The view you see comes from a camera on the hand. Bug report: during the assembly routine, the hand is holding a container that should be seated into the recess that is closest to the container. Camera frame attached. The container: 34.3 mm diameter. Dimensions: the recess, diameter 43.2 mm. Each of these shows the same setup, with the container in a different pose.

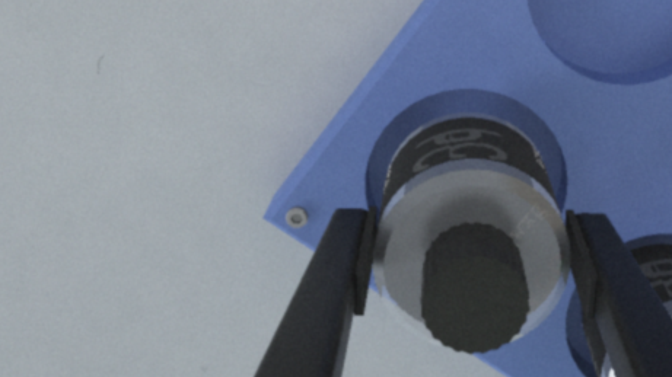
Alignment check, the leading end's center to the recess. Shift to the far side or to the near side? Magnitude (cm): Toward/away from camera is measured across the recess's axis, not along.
0.00 cm

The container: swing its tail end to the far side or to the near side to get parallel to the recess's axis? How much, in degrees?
0°
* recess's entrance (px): (466, 186)
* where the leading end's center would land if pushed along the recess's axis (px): (466, 186)
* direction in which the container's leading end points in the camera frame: [-0.06, -0.23, 0.97]

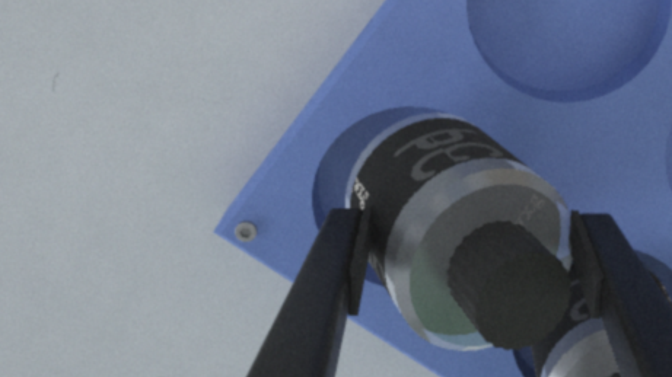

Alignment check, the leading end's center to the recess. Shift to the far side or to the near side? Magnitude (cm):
0.57 cm to the far side
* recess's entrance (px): (412, 200)
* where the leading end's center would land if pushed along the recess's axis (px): (423, 177)
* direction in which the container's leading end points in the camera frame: [-0.41, -0.23, 0.88]

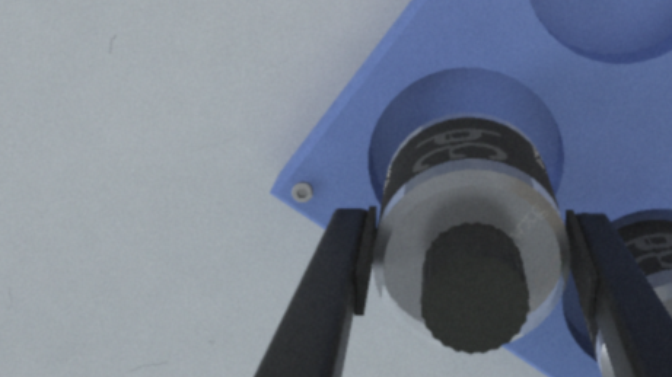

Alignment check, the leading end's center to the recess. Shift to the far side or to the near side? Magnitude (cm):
0.28 cm to the near side

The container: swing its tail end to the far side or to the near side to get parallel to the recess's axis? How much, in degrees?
0°
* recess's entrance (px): (466, 162)
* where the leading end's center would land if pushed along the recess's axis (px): (466, 174)
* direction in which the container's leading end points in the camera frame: [-0.06, -0.23, 0.97]

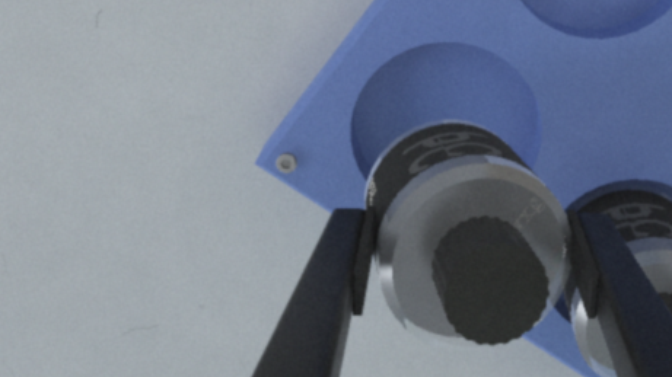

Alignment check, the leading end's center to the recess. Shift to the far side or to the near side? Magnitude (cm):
0.85 cm to the near side

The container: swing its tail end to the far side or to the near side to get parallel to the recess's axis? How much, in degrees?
7° to the far side
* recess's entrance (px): (446, 134)
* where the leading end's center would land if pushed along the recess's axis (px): (444, 168)
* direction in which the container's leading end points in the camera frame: [-0.23, -0.16, 0.96]

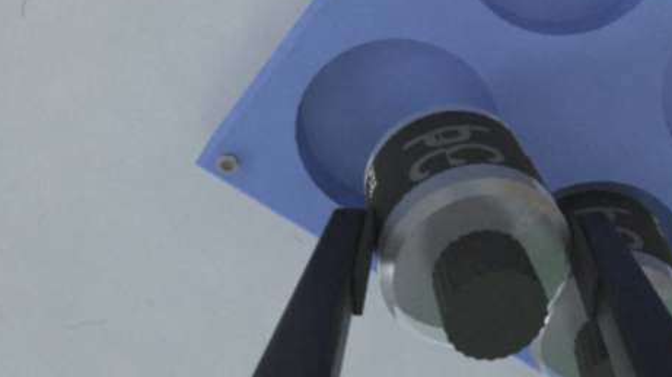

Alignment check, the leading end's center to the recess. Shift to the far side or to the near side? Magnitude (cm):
0.71 cm to the near side

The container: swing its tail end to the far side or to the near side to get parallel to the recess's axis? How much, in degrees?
1° to the far side
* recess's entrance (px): (398, 134)
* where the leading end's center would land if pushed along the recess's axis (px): (445, 166)
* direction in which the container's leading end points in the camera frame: [-0.23, -0.33, 0.92]
